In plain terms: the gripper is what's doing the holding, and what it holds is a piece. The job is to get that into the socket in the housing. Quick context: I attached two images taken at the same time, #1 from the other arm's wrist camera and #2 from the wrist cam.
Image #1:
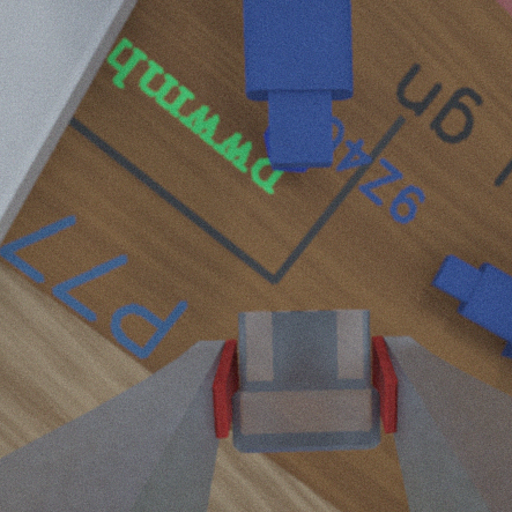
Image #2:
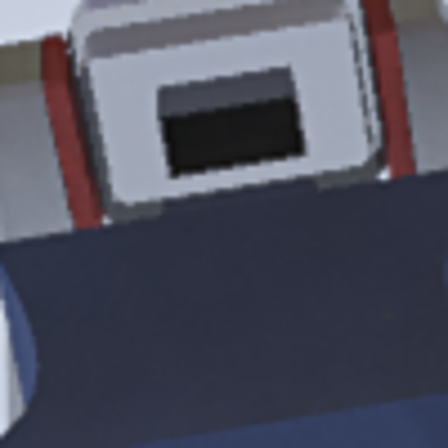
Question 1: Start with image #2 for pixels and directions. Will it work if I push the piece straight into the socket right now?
Yes. It's lined up and straight, so guide it straight in.
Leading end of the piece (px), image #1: (301, 165)
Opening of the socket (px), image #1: (304, 311)
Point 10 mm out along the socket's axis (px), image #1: (303, 256)
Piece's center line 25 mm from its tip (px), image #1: (297, 26)
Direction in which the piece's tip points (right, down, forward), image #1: [0.03, 1.00, 0.03]
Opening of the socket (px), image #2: (233, 137)
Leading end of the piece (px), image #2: (244, 218)
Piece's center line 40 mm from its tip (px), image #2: (261, 388)
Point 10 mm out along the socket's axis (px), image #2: (236, 165)
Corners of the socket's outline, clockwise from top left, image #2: (157, 117), (297, 94), (308, 156), (169, 179)
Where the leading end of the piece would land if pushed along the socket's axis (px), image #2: (235, 138)
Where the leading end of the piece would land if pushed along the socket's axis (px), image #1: (304, 311)
